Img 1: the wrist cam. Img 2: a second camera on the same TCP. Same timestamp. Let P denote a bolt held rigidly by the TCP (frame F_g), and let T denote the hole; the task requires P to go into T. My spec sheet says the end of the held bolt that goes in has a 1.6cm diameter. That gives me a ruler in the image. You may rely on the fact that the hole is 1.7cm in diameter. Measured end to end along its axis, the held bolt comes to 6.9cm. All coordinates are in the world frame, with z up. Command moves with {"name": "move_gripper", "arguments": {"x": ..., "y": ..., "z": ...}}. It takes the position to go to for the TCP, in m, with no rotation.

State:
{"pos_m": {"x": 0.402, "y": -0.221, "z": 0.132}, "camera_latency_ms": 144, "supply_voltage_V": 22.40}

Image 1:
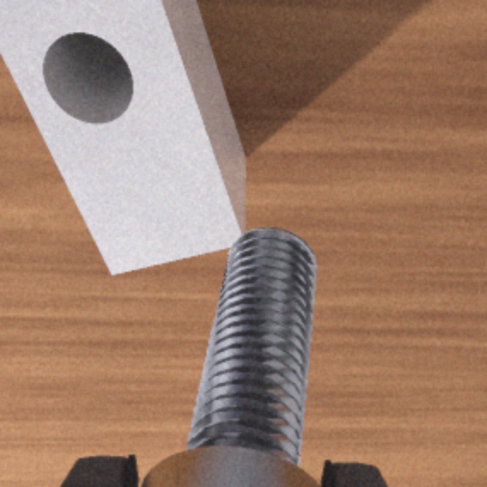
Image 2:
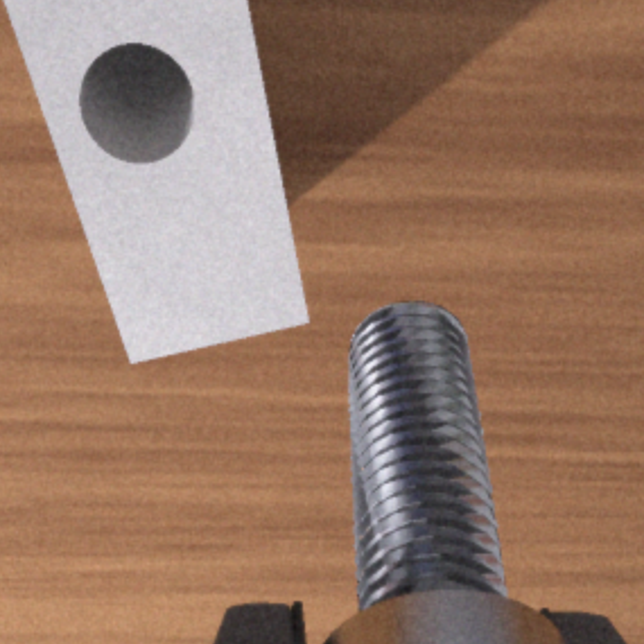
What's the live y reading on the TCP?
-0.221
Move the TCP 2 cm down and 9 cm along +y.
{"name": "move_gripper", "arguments": {"x": 0.402, "y": -0.131, "z": 0.112}}
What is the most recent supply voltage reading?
22.40 V
